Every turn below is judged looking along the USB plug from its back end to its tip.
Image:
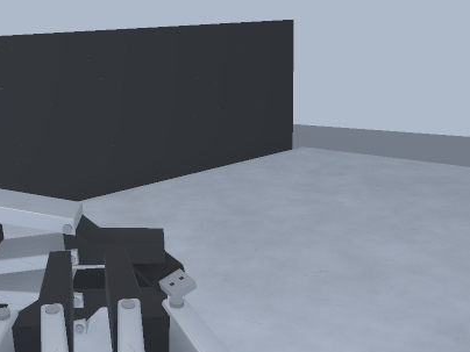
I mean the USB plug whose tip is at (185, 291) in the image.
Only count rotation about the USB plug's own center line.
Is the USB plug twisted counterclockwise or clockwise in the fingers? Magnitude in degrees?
Clockwise, 16.6°
